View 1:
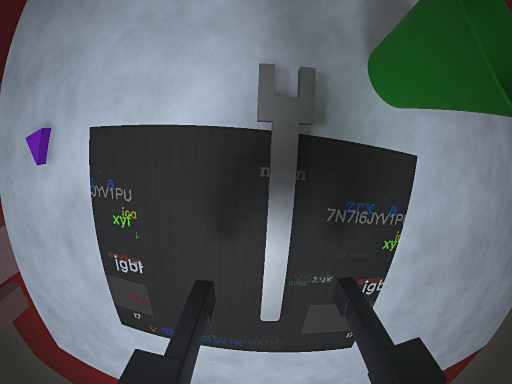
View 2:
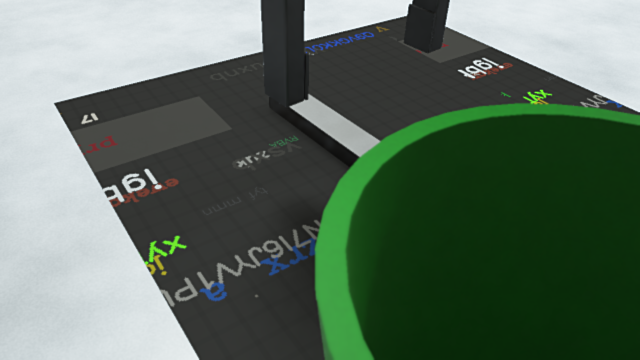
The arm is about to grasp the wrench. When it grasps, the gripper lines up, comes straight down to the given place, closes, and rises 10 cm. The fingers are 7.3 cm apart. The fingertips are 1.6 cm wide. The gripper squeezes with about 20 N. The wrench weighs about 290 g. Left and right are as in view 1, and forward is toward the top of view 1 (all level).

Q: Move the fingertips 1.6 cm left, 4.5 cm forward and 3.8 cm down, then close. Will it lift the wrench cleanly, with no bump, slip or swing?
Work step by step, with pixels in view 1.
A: Open fingertips: (198, 201) and (304, 201)
Their height above the table: 0.7 cm
Way in: clear.
The fingers overlap it by 0.3 cm from their tips.
Width at the pads: 1.6 cm
Once gripped, the pads press on it head-on.
Weight: about 290 g
Center of mass: (280, 200), 0.0 cm horizontally from the middle of where it's gripped
The pads can hold that.
Answer: Yes

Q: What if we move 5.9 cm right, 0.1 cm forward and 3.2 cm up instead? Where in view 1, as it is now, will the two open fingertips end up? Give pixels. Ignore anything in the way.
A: (326, 328) and (435, 301)

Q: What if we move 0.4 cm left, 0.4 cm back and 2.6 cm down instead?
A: (216, 272) and (318, 272)

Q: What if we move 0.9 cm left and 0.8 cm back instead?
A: (202, 299) and (319, 299)

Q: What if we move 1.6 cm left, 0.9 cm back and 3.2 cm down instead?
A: (202, 272) and (300, 273)
